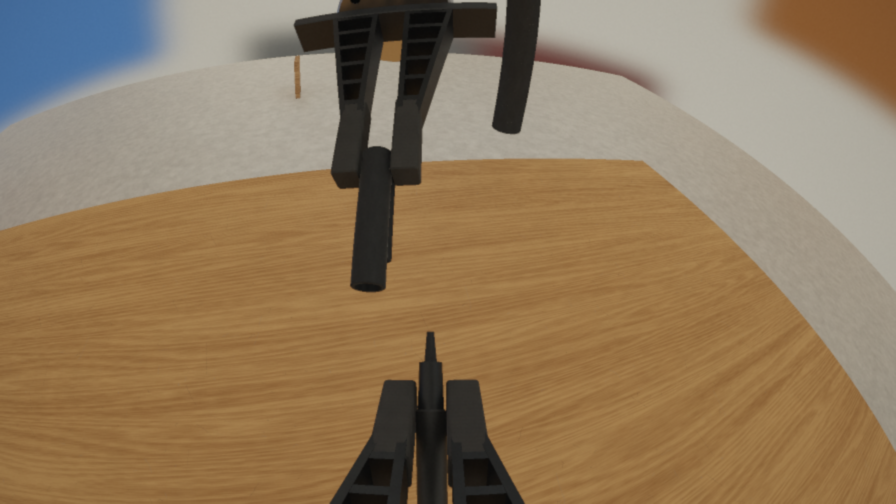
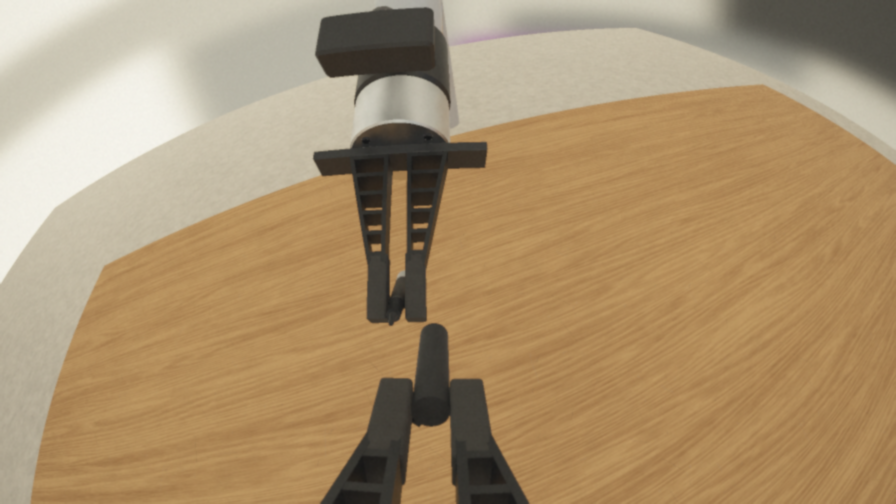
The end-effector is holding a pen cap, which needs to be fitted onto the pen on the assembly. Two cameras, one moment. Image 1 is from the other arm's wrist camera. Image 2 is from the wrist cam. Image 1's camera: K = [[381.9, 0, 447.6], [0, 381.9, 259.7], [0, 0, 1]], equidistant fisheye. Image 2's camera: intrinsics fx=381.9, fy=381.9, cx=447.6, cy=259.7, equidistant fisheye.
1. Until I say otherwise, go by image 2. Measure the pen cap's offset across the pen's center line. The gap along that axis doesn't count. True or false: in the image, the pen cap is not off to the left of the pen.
True
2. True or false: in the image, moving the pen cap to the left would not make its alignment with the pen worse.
True
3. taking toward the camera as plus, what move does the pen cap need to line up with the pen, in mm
-5 mm
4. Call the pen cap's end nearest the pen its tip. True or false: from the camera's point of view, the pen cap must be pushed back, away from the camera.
True
